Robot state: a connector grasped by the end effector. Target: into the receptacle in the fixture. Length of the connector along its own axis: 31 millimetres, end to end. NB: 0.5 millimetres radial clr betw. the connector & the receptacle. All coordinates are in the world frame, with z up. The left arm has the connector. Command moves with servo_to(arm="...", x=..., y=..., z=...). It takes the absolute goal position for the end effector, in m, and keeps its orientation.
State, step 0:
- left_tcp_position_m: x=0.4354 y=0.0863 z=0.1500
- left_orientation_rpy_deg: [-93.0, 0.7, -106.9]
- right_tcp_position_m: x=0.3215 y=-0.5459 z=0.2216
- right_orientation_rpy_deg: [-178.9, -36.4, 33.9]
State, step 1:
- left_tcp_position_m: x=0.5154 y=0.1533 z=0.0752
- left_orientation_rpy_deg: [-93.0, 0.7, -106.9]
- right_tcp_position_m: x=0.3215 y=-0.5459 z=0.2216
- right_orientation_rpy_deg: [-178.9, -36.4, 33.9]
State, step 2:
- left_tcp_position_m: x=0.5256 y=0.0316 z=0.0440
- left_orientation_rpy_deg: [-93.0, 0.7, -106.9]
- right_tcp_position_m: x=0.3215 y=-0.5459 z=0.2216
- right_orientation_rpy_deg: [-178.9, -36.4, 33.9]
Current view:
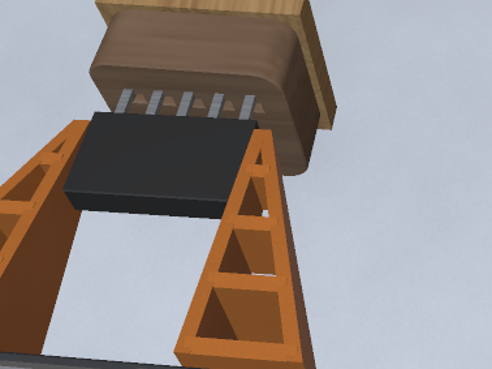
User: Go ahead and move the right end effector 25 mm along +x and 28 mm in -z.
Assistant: servo_to(arm="right", x=0.3465, y=-0.5459, z=0.1936)
